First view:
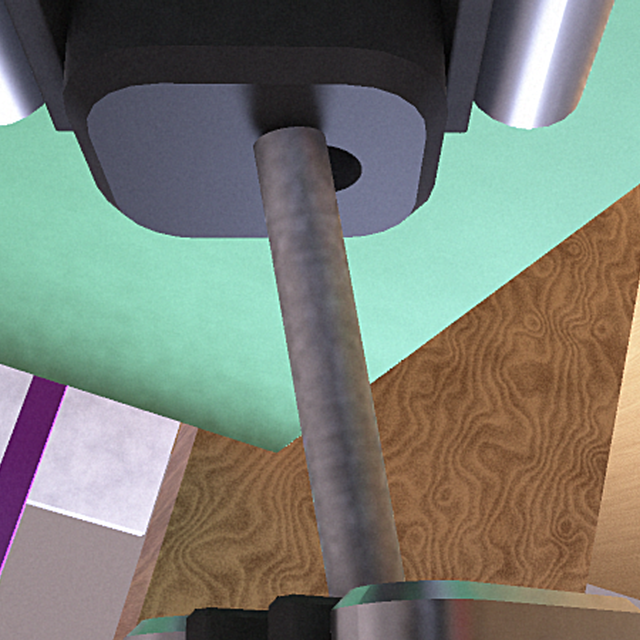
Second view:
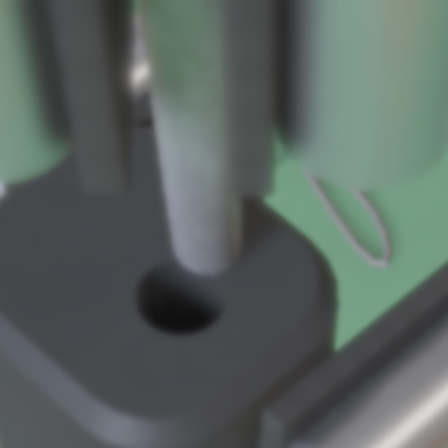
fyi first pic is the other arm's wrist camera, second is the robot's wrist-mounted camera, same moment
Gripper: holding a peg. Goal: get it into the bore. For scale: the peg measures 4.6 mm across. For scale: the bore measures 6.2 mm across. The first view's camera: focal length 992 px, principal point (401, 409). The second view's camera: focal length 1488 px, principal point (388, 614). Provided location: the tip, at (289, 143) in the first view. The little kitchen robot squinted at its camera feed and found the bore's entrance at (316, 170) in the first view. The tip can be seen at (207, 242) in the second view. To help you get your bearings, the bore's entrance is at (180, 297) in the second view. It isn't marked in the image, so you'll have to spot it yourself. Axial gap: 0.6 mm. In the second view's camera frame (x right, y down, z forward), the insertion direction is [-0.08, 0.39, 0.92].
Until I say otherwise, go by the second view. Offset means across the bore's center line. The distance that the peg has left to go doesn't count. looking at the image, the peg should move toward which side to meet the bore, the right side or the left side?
the left side

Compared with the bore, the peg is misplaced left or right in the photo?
Right

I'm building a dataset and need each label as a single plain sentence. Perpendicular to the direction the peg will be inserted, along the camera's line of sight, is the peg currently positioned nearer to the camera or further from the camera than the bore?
It is positioned further from the camera.

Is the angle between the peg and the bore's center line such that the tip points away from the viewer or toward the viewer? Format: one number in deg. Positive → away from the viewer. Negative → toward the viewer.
13.0
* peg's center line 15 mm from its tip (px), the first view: (329, 372)
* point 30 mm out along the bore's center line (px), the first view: (323, 620)
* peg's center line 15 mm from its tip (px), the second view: (197, 136)
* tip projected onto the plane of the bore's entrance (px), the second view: (207, 248)
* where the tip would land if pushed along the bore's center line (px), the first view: (289, 134)

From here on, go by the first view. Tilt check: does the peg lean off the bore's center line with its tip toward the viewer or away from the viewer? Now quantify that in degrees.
9.7° toward

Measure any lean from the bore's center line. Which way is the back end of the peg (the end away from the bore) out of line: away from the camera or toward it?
Away from the camera
